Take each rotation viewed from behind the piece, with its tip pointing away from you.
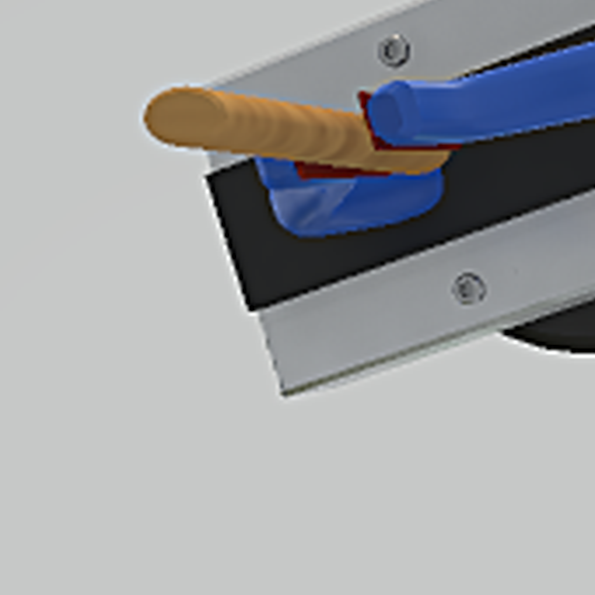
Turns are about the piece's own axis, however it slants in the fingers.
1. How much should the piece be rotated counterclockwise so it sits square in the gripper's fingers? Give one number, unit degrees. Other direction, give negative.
-19
